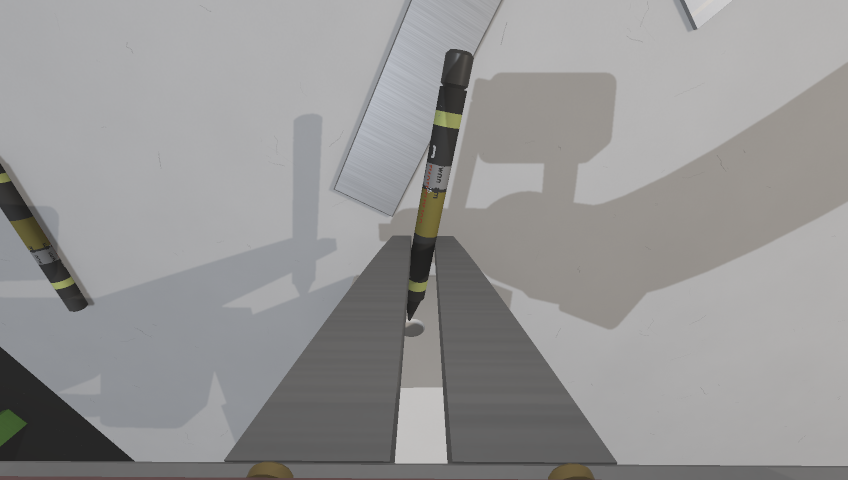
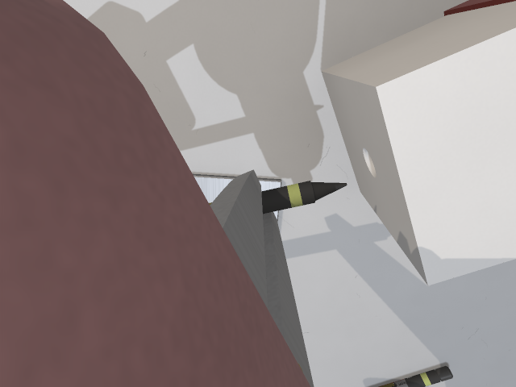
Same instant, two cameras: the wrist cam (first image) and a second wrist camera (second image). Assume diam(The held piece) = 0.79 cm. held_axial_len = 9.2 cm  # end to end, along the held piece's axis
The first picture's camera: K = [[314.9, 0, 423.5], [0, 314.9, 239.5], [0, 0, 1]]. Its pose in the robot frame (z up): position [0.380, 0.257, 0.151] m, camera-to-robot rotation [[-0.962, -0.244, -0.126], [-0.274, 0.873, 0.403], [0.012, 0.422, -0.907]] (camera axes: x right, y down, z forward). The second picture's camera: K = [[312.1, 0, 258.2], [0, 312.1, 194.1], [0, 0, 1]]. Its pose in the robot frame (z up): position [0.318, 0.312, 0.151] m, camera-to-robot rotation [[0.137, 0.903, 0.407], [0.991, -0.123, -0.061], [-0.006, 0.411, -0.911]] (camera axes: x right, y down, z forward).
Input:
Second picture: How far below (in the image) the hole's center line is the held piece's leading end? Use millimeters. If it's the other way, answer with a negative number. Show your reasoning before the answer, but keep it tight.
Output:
Leading end at x=346, y=184, hole at x=369, y=162
Gap along the axis ≈ 10.9 mm
Pushed straight in, it lands at x=377, y=172
Its miss has a component of 12.1 px down in the image
Scale that way ≈ 2.87 px/mm
Offset = 12.1 / 2.87 = 4.2 mm
=> 4.2
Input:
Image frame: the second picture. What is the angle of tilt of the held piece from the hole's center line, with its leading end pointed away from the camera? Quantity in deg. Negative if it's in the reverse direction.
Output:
4
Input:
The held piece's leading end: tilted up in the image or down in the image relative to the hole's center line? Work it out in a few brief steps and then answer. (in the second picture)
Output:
Leading end at x=346, y=184
20 mm back along its center line: x=289, y=196
If it were straight, that would be at x=292, y=204
The difference has a component of 8.5 px up in the image
At about 2.84 px/mm, that's 8.5 / 2.84 = 3.0 mm
Its rear end leans asin(3.0 / 20) = 9° that way, so its leading end points down in the image
=> down
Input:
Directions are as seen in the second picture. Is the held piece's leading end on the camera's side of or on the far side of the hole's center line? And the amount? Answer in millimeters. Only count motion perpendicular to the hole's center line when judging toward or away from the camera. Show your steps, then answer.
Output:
The second picture: leading end at x=346, y=184, hole at x=369, y=162
The first picture: leading end at x=409, y=320, hole at x=411, y=327
Let g be the gap along the axis, d the offset away from the second picture's camera, and s the offset downward in the second picture
s ≈ 4.2 mm
In the second picture it looks 9.3 mm out along the axis: 0.98 g + 0.18 d = 9.3
In the first picture it looks 2.7 mm out along the axis: 0.76 g + 0.59 d - 0.26 s = 2.7
Solving: g = 10.9 mm, d = -7.6 mm
=> 7.6 mm to the camera's side
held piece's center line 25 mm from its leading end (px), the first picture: x=419, y=265
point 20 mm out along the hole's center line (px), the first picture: x=411, y=288
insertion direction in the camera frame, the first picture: [-0.01, 0.91, 0.42]
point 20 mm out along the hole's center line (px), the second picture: x=316, y=183
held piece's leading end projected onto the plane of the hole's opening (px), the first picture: x=409, y=341
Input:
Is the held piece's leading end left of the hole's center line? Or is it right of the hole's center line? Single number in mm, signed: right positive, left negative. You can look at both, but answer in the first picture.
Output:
-0.9
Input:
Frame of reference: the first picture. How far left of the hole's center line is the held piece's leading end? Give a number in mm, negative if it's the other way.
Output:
0.9
